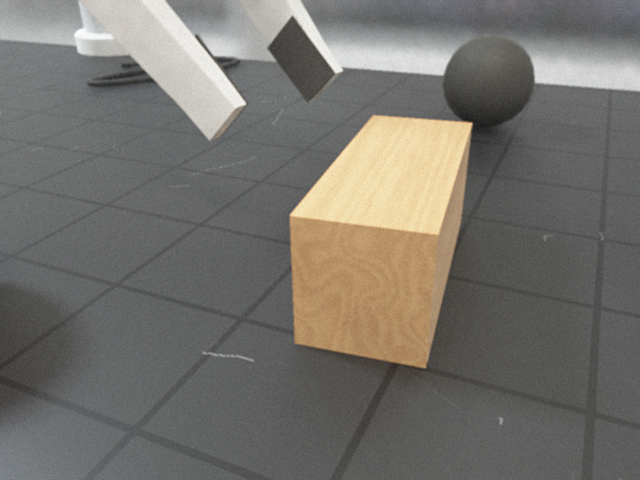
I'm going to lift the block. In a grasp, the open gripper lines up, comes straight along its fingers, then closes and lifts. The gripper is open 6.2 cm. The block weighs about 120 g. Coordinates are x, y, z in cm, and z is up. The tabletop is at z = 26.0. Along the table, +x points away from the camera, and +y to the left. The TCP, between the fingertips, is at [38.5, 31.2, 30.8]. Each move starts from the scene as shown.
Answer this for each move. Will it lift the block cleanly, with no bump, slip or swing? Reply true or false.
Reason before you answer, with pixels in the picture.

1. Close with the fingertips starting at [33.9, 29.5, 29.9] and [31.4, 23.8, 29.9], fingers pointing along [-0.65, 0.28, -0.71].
Open fingertips: [320, 157] and [487, 180]
Their height above the table: 3.9 cm
Way in: clear.
The fingers overlap it by 1.9 cm from their tips.
Width at the pads: 4.3 cm
Once gripped, the pads press on it about 5° from head-on.
Weight: about 120 g
Center of mass: [394, 219]
The pads can hold that.
Answer: true

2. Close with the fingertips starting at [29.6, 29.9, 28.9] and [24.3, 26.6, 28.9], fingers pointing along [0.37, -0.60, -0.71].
Open fingertips: [309, 234] and [438, 333]
Their height above the table: 2.9 cm
Way in: a finger hits the block at [314, 194].
Answer: false

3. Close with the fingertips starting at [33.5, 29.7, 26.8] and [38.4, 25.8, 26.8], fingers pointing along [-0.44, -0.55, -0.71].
Open fingertips: [316, 235] and [398, 187]
Their height above the table: 0.8 cm
Way in: a finger hits the table at [386, 197].
Answer: false

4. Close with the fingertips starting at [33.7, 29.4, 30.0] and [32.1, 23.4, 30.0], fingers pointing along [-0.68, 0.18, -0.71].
Open fingertips: [323, 158] and [493, 172]
Their height above the table: 4.0 cm
Way in: clear.
The fingers overlap it by 1.9 cm from their tips.
Width at the pads: 4.2 cm
Once gripped, the pads press on it head-on.
Weight: about 120 g
Center of mass: [394, 219]
The pads can hold that.
Answer: true

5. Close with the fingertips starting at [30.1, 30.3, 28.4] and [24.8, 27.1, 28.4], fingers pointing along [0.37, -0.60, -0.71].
Open fingertips: [295, 240] and [415, 335]
Their height above the table: 2.4 cm
Way in: clear.
The fingers overlap it by 2.4 cm from their tips.
They meet a corner or a slope.
That's too steep for friction to hold.
Answer: false
